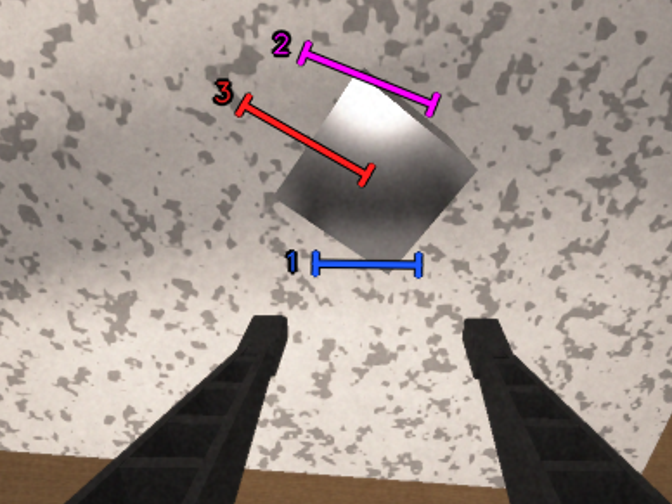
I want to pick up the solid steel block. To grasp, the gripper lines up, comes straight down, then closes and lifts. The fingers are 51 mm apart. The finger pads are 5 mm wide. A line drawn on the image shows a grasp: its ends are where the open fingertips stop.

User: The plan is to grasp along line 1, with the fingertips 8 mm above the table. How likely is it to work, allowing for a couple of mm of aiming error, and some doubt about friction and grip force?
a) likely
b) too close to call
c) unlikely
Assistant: c
